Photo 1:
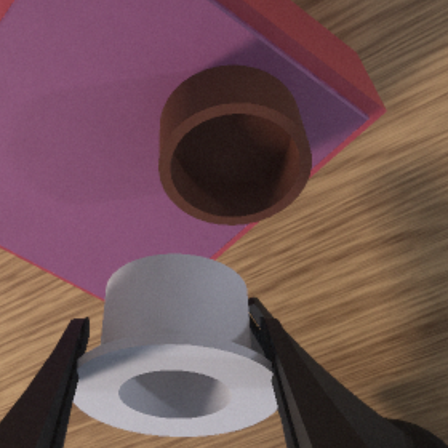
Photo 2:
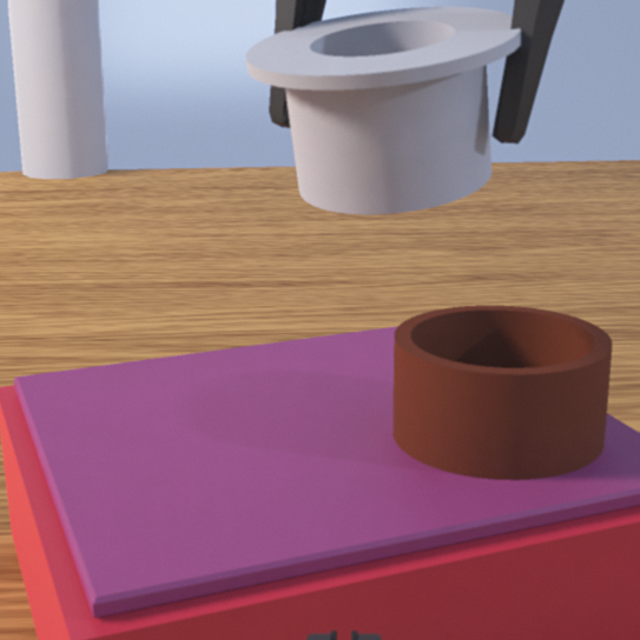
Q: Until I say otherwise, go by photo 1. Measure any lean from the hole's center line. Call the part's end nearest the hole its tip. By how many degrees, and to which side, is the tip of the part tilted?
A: 2° to the right
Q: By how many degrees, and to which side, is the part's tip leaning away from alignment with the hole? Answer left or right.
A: 2 degrees, right
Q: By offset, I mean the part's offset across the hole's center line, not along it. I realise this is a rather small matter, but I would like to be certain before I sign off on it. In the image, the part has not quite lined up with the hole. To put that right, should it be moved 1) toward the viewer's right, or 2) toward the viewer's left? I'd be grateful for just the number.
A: 1
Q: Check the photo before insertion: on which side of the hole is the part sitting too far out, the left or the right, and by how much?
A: The left, 15.2 mm
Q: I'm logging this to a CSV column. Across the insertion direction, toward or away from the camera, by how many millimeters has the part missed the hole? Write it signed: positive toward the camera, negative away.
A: -12.0
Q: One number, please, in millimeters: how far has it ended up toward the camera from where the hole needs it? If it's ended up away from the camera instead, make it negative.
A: -12.0 mm
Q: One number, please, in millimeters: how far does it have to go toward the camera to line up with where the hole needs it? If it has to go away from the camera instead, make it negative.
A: +12.0 mm
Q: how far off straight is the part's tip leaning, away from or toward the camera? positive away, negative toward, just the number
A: -10°
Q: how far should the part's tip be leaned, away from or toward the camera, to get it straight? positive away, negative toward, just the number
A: +10°
